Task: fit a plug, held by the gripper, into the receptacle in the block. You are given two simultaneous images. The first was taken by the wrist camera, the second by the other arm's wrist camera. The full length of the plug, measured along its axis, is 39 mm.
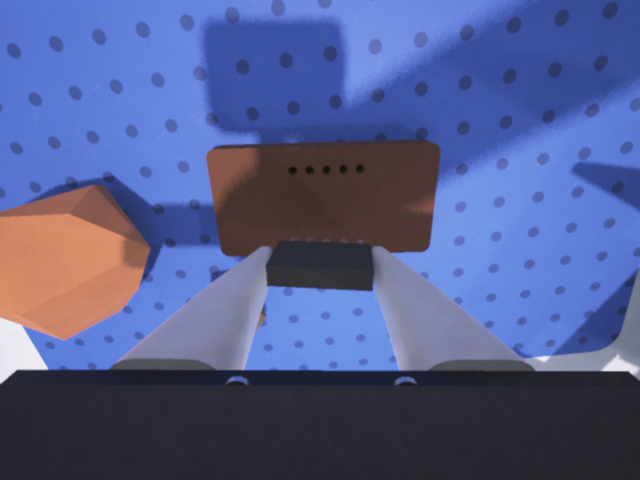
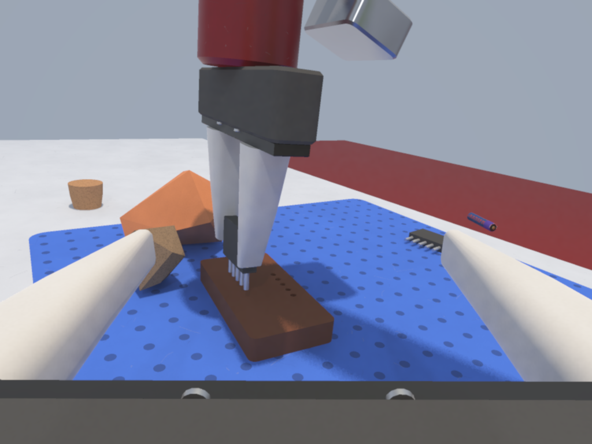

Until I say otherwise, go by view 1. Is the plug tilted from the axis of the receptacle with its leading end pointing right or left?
right
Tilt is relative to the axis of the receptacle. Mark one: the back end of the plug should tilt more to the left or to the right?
right
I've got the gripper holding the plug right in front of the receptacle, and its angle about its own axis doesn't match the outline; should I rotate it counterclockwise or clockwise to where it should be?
Rotate it 2° counterclockwise.
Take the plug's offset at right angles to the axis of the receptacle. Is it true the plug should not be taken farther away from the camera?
Yes
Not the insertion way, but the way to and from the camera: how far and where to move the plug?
33.1 mm closer to the camera
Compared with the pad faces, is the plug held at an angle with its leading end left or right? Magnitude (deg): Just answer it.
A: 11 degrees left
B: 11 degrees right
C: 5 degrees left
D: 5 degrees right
D
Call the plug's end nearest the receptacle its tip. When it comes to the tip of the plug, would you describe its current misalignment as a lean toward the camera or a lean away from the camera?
Away
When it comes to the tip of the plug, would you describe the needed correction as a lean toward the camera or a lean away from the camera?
Toward
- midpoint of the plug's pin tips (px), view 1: (326, 241)
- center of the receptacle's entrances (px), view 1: (326, 169)
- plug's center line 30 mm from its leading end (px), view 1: (321, 268)
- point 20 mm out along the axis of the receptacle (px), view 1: (327, 179)
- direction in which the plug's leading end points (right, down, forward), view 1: [0.10, -0.36, 0.93]
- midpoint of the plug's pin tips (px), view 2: (238, 280)
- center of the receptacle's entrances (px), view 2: (282, 283)
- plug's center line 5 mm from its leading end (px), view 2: (238, 272)
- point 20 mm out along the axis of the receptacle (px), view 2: (284, 257)
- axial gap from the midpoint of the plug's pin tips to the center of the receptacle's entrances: 8.2 mm
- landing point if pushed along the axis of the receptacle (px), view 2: (237, 291)
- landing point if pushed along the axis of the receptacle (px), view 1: (326, 234)
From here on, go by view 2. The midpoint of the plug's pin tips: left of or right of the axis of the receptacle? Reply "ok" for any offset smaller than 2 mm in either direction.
left
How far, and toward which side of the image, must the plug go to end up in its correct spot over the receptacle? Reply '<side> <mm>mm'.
right 30.4mm
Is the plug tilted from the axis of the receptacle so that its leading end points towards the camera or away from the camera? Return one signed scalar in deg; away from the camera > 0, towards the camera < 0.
-6
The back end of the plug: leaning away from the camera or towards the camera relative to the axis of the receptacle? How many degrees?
away, 6 degrees
